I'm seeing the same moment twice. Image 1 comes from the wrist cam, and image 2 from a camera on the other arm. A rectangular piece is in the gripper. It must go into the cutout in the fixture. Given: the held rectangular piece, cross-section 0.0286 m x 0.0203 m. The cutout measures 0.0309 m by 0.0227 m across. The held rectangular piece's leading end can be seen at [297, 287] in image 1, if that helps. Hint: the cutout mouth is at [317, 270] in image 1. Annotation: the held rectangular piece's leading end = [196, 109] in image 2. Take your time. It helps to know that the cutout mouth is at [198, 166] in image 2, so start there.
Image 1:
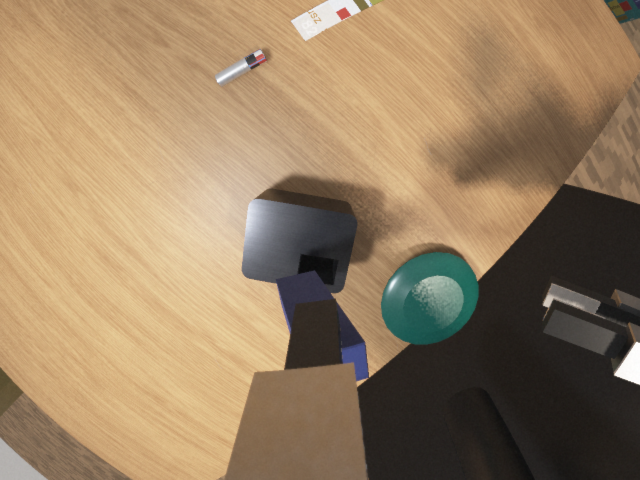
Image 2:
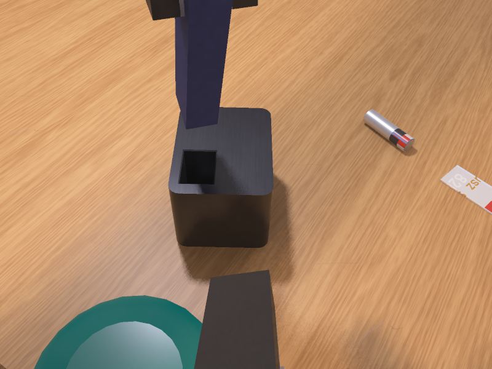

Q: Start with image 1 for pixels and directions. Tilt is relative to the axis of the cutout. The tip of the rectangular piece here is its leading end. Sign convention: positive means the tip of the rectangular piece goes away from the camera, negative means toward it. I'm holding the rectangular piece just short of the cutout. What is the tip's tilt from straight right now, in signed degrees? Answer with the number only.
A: 5.7
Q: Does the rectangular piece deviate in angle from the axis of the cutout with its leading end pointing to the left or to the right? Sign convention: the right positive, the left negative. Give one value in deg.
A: -13.3
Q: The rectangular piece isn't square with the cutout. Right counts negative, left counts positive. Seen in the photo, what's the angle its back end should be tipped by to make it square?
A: 13.3°
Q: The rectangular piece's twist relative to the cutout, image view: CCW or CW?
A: CCW
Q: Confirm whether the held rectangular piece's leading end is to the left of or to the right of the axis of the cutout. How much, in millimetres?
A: left, 13.7 mm
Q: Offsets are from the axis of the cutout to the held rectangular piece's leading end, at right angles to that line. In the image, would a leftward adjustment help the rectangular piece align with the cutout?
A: No
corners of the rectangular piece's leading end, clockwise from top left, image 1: [276, 279], [313, 271], [317, 295], [281, 303]
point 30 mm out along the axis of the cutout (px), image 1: [316, 285]
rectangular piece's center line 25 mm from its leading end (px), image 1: [304, 301]
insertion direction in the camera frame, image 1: [0.02, -0.29, 0.96]
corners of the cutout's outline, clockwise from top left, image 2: [183, 150], [215, 150], [213, 183], [179, 182]
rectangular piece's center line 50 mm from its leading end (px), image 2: [199, 54]
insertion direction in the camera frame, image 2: [-0.02, 0.66, 0.75]
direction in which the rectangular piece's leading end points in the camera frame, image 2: [-0.13, 0.47, 0.87]
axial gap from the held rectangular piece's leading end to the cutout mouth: 38.7 mm
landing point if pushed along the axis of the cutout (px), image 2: [199, 152]
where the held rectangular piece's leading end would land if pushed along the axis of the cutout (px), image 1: [301, 267]
